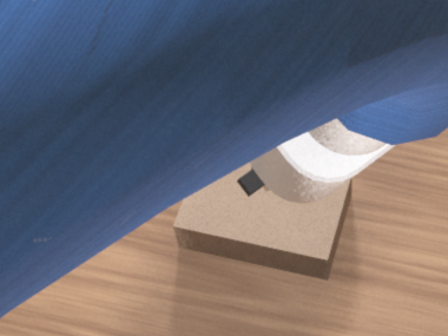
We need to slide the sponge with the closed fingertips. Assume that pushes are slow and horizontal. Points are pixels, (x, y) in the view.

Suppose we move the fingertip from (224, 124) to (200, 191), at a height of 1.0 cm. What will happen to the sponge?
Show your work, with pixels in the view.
In the view, it goes mostly down.
The center of mass is at (265, 210).
The push's line passes left of the center of mass.
Pushing down, left of the center of mass, turns it counterclockwise.
Answer: It slides, and turns counterclockwise by about 30° (seen from above).
